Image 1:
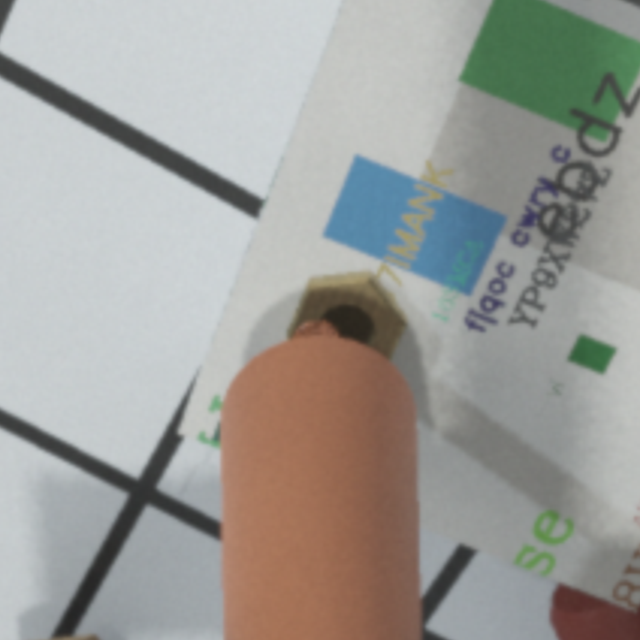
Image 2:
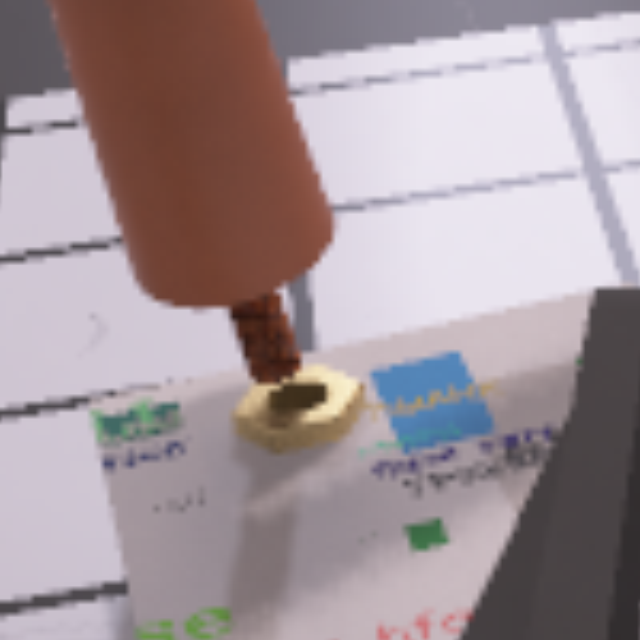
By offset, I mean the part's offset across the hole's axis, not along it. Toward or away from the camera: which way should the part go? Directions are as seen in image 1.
Toward the camera
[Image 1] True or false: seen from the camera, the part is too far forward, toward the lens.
False
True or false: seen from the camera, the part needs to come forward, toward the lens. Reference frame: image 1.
True
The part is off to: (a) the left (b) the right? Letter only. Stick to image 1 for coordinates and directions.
a
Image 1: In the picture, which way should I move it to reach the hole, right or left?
right
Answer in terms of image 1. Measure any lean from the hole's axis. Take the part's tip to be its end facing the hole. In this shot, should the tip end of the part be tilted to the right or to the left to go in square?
It should be tilted to the right.
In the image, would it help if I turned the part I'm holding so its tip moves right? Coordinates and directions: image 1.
Yes
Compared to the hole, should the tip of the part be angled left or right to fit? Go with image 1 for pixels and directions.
Right.
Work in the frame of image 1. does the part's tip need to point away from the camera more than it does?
yes
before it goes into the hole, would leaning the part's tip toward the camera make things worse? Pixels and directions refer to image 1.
yes
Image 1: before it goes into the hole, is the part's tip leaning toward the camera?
yes
